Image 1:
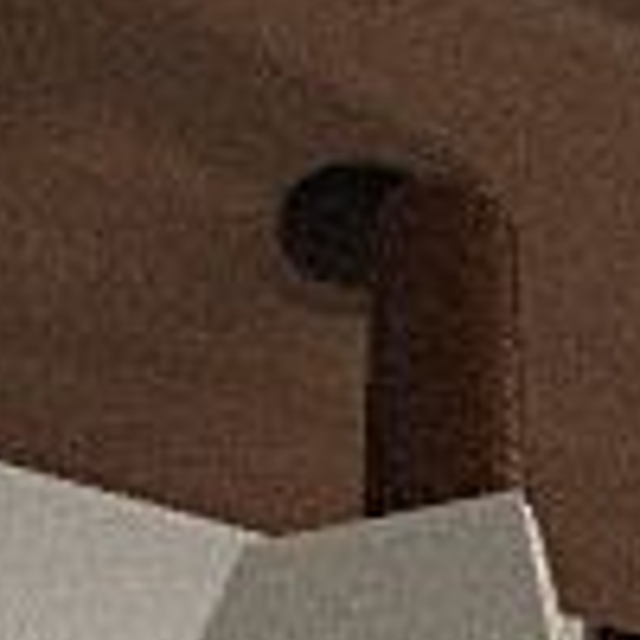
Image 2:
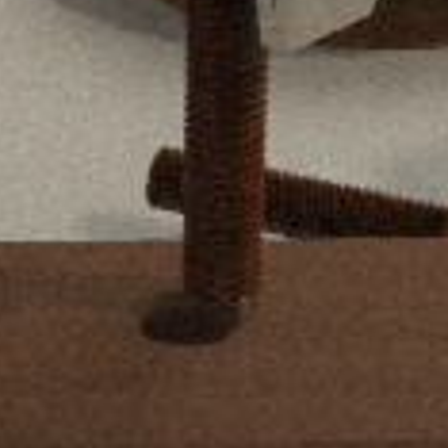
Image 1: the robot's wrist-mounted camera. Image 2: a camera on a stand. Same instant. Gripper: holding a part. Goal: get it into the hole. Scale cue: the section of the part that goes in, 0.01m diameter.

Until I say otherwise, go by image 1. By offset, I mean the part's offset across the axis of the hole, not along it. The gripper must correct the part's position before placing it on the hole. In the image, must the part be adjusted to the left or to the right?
To the left

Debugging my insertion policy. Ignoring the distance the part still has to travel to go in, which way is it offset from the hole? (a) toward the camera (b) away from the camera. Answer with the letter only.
a

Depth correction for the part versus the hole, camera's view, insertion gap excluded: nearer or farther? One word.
farther

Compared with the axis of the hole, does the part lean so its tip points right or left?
Right

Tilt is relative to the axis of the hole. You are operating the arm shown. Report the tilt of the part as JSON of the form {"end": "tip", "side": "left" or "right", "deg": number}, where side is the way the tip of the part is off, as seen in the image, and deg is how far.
{"end": "tip", "side": "right", "deg": 3}
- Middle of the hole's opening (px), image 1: (352, 240)
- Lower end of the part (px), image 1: (443, 229)
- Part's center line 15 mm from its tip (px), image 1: (444, 378)
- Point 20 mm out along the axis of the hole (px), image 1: (358, 435)
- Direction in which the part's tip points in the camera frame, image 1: [-0.03, -0.68, 0.73]
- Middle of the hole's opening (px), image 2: (184, 317)
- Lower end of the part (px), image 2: (221, 289)
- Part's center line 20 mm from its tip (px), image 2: (224, 148)
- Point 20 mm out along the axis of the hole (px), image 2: (191, 172)
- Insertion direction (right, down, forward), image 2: [0.01, 0.88, 0.47]
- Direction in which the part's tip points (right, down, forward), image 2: [0.04, 0.86, 0.51]
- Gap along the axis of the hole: 1.6 mm
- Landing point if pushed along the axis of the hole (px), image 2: (220, 300)
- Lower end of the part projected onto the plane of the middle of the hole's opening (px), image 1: (442, 215)
